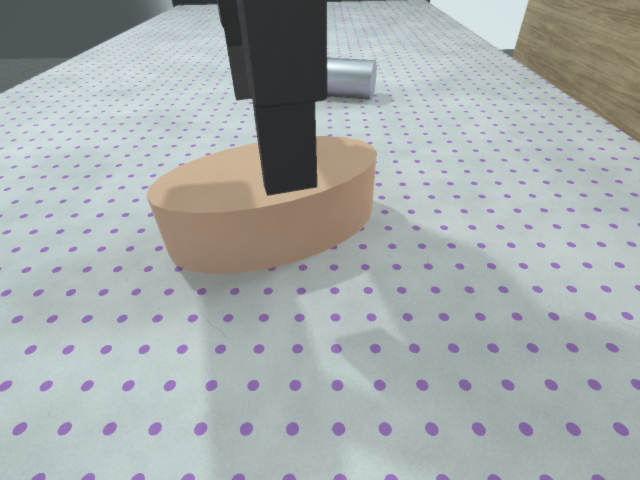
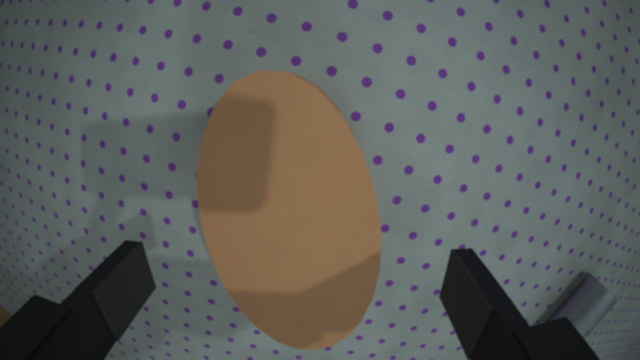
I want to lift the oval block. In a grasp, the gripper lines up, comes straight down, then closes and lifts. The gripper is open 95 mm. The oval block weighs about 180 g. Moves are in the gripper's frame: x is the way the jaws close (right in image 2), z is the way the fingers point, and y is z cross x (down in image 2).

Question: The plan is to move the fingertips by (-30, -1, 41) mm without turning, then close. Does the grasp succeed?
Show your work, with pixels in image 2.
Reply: Open fingertips: (140, 210) and (343, 216)
Their height above the table: 13 mm
Way in: a finger hits the oval block at (347, 266).
Answer: No.

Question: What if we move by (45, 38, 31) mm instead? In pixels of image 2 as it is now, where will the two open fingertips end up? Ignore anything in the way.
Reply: (295, 301) and (489, 291)

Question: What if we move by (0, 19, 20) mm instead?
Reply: (183, 277) and (418, 284)

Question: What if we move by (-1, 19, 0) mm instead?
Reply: (161, 307) and (429, 318)

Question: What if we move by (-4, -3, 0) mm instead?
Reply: (137, 256) and (434, 266)

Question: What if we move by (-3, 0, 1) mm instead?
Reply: (144, 263) and (434, 273)

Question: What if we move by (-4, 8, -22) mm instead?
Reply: (115, 325) and (451, 346)
